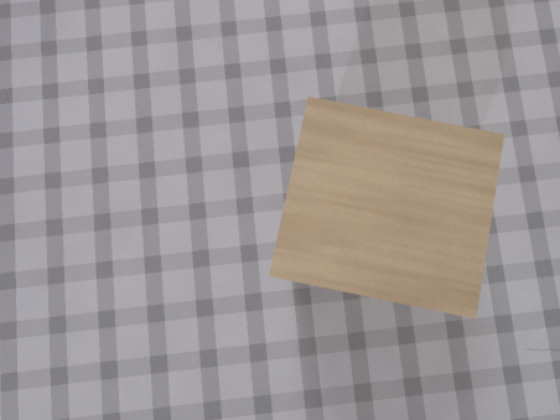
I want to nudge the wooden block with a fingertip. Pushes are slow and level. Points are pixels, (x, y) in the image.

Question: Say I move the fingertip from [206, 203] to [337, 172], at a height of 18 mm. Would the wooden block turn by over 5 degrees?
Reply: Yes
